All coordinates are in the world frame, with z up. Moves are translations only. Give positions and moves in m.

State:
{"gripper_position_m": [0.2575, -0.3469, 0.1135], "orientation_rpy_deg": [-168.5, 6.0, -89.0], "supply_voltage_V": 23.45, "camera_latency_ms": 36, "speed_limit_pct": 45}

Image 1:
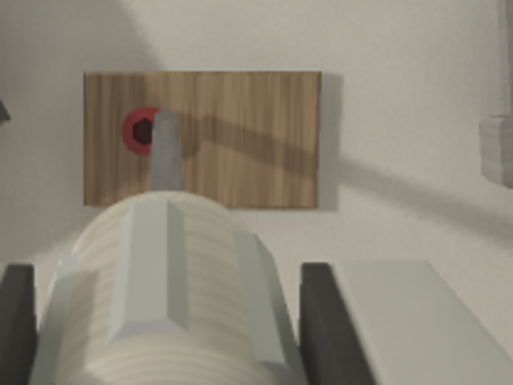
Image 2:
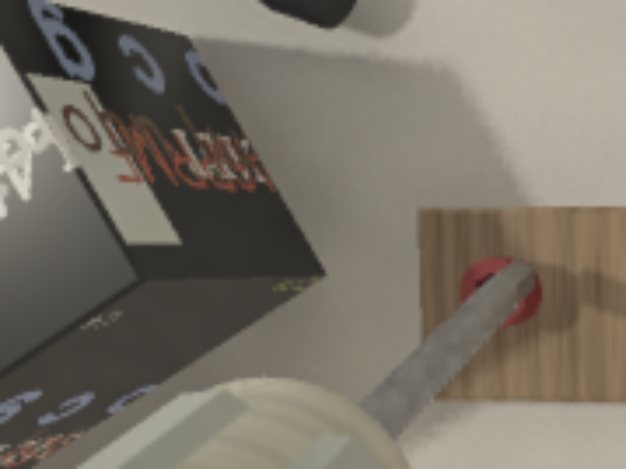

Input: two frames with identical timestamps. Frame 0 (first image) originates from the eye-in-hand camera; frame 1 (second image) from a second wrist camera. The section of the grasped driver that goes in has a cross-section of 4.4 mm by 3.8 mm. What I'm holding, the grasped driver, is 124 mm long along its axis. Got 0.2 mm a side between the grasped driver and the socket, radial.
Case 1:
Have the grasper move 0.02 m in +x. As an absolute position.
[0.2775, -0.3469, 0.1135]
